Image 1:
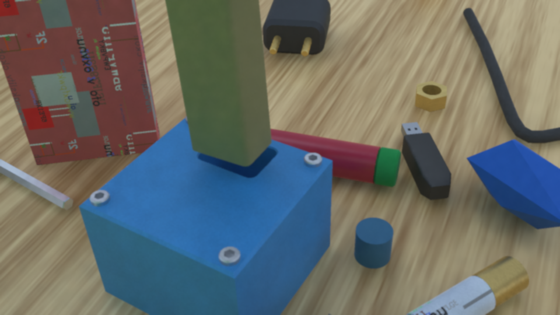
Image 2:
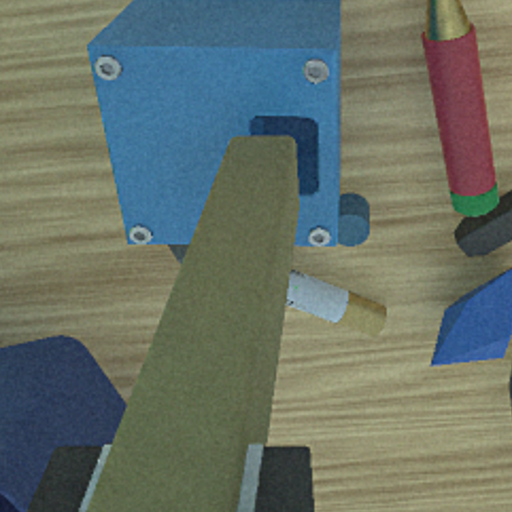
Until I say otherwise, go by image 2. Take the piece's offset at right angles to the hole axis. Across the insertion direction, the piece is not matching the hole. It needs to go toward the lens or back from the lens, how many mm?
Toward the lens, 2.5 mm.
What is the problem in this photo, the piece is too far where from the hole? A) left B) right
A
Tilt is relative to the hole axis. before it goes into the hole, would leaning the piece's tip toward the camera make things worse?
no
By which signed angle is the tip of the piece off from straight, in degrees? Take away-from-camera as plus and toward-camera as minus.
+3°
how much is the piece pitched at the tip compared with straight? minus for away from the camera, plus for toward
-3°
